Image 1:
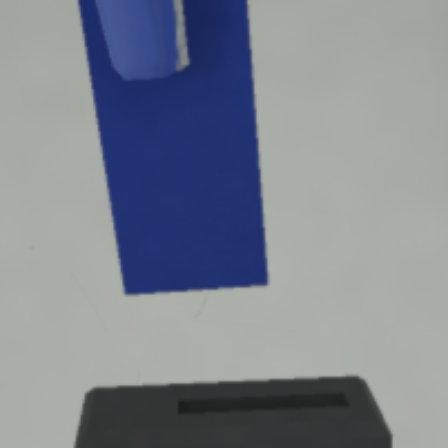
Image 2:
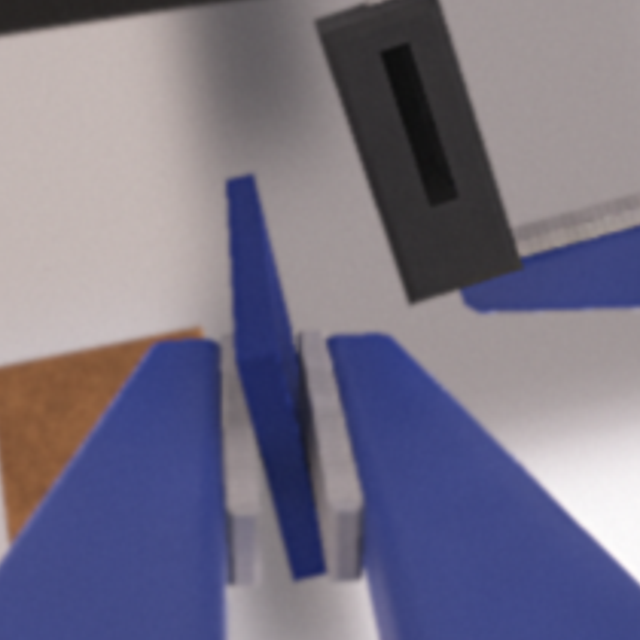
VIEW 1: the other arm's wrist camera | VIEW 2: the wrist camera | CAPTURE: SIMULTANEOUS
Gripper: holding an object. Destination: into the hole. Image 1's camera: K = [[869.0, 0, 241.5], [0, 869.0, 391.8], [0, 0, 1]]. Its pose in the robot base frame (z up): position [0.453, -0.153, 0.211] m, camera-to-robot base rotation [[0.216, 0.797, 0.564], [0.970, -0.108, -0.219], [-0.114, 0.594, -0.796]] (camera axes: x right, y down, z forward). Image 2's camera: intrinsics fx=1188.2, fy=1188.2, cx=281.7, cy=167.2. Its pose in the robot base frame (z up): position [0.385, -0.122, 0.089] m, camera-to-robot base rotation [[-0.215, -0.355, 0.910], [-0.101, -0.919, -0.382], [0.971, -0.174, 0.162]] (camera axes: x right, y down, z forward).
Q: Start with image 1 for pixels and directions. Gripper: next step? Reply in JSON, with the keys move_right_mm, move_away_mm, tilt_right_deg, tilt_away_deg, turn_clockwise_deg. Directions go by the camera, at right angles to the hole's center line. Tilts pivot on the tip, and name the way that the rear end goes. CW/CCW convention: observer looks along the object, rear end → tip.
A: {"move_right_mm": 8.1, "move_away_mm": -22.3, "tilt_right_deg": 4, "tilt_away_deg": 2, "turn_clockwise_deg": -6}
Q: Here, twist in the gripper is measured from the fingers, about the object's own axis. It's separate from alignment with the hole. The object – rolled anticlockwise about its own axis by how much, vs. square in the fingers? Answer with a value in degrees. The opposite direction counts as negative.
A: +12
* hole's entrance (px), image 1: [263, 403]
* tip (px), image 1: [197, 286]
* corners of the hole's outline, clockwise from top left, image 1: [177, 400], [344, 392], [349, 406], [178, 414]
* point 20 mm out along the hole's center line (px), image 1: [262, 238]
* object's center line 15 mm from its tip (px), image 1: [184, 178]
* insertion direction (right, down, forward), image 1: [0.01, 0.90, 0.43]
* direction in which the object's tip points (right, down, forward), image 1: [0.08, 0.88, 0.46]
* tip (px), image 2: [259, 254]
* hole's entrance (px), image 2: [419, 125]
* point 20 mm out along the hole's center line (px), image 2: [442, 160]
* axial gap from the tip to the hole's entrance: 7.1 mm
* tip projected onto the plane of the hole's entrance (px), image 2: [260, 238]
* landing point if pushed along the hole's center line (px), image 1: [198, 335]
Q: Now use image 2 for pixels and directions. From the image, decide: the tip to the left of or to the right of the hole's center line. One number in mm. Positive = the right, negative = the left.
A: -19.2
